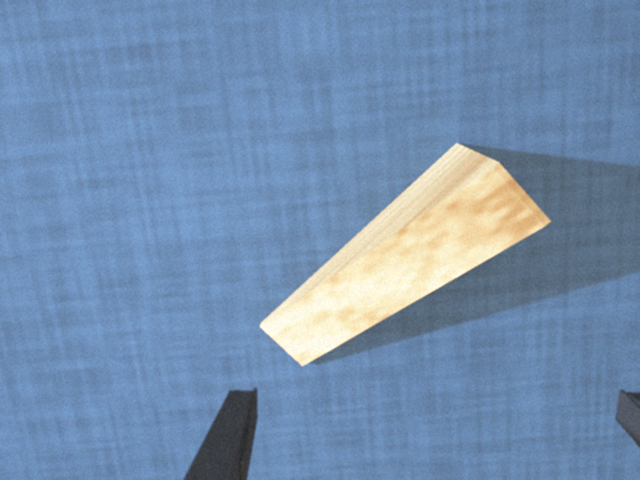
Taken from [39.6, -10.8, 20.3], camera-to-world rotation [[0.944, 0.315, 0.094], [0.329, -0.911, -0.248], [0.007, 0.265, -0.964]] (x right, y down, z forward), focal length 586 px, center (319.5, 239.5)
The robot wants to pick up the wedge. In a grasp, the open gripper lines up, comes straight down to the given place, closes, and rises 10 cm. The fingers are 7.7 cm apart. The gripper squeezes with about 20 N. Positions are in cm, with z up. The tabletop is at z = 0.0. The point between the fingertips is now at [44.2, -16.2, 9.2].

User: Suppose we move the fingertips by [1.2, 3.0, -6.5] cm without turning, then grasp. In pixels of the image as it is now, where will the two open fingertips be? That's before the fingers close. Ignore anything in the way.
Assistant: [345, 219] and [592, 221]

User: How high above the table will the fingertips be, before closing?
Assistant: 2.7 cm

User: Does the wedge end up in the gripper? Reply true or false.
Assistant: true
